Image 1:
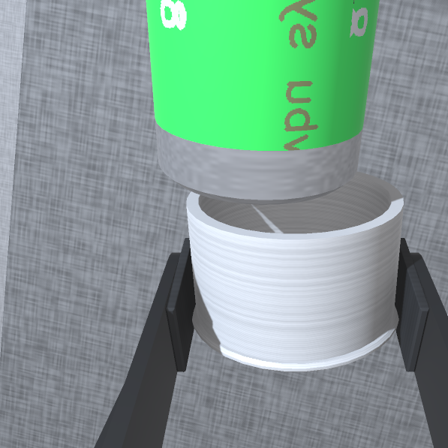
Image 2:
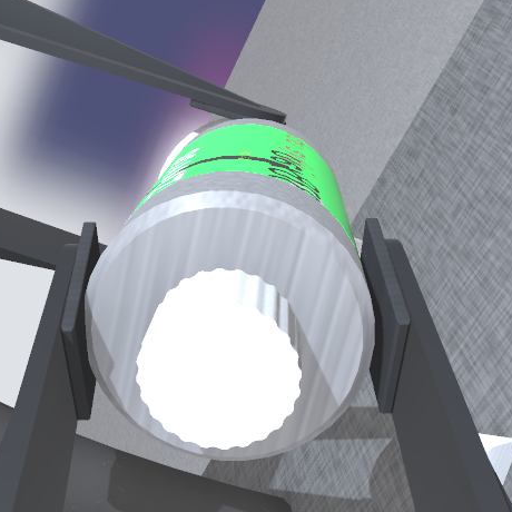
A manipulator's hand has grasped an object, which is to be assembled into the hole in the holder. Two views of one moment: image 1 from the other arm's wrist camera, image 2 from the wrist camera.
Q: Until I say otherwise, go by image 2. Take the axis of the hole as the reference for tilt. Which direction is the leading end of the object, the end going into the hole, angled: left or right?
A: right
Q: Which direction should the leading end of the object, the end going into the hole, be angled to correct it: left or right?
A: left
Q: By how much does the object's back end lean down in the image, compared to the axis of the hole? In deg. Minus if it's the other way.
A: 2
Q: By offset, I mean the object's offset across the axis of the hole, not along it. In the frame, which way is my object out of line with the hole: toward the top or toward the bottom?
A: top
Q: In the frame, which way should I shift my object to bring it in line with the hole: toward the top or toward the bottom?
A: bottom
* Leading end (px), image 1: (259, 165)
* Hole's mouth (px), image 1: (294, 194)
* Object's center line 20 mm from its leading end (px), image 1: (261, 78)
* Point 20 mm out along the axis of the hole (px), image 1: (294, 112)
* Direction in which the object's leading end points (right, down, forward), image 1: [-0.05, 0.88, 0.47]
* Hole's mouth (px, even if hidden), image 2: (248, 230)
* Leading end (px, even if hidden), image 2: (251, 205)
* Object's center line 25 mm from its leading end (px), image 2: (245, 234)
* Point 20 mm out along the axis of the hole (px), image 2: (252, 251)
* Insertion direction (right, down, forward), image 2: [-0.03, -0.25, 0.97]
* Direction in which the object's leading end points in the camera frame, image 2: [0.07, -0.28, 0.96]
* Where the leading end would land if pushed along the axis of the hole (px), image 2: (249, 199)
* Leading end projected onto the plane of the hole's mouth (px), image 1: (260, 198)
